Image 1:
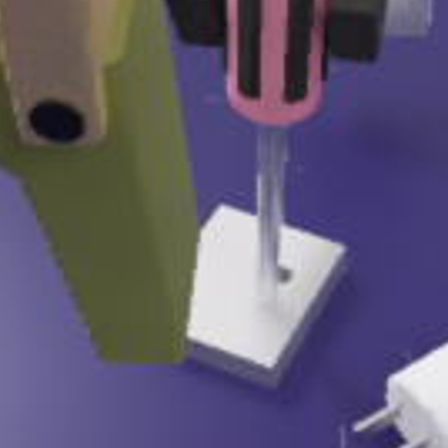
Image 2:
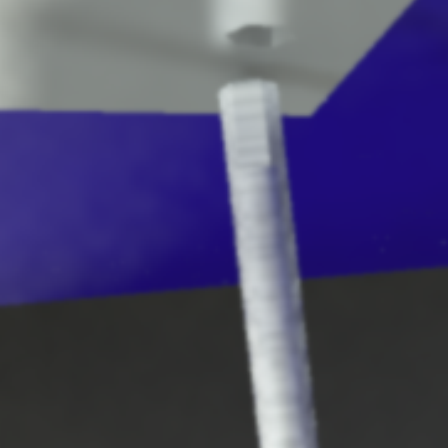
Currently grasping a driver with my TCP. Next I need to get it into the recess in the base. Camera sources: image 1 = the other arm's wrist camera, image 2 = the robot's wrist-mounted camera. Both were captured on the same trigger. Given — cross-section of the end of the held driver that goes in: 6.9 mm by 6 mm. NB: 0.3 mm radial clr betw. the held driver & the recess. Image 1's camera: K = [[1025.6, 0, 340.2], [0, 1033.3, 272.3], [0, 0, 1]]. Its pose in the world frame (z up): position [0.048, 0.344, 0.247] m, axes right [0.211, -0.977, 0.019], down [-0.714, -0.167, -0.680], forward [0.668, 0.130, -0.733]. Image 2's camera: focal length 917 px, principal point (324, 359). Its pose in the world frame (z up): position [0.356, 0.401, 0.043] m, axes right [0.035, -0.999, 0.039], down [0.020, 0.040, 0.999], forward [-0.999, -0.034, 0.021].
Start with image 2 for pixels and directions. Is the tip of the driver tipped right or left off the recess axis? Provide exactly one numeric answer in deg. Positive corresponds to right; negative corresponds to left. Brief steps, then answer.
Tip at (247, 85)
30 mm back along its center line: (276, 337)
If it were straight, that would be at (258, 339)
The difference has a component of 18.7 px right
At about 8.41 px/mm, that's 18.7 / 8.41 = 2.2 mm
Its tail end leans asin(2.2 / 30) = 4° that way, so its tip points left
Answer: -4

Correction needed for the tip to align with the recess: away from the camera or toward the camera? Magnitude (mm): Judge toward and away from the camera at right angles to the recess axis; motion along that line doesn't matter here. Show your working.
Image 2: tip at (247, 85), recess at (260, 36)
Image 1: tip at (266, 294), recess at (282, 275)
Let g be the gap along the axis, d the offset away from image 2's camera, and s the offset to the right in image 2
s ≈ -1.6 mm
In image 2 it looks 5.5 mm out along the axis: 0.95 g + 0.32 d = 5.5
In image 1 it looks -5.8 mm out along the axis: 0.68 g - 0.7 d - 0.22 s = -5.8
Solving: g = 2.1 mm, d = 10.9 mm
Answer: 10.9 mm toward

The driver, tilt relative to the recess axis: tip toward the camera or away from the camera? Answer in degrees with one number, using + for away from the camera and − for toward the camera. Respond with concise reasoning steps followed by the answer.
If it were straight, the driver would be seen about 74° from end-on
It's seen about 77° from end-on
Its tail end leans 77 - 74 = 3° away from the camera, so its tip points toward the camera
Answer: -3

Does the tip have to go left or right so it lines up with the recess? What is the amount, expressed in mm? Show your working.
Tip at (247, 85), recess at (260, 36)
Gap along the axis ≈ 2.2 mm
Pushed straight in, it lands at (246, 67)
Its miss has a component of 14.7 px left
Scale that way ≈ 8.98 px/mm
Offset = 14.7 / 8.98 = 1.6 mm
Answer: 1.6 mm right

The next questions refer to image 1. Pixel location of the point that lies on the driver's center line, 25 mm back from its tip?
(268, 240)

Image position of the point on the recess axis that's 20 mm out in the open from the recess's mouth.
(280, 229)

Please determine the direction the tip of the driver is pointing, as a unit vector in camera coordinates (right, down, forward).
[-0.08, 0.63, 0.77]

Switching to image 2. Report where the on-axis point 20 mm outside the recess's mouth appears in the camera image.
(268, 224)

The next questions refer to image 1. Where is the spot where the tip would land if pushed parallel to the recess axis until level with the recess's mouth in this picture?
(266, 299)

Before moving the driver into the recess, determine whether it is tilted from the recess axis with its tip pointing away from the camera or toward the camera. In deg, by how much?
4° away
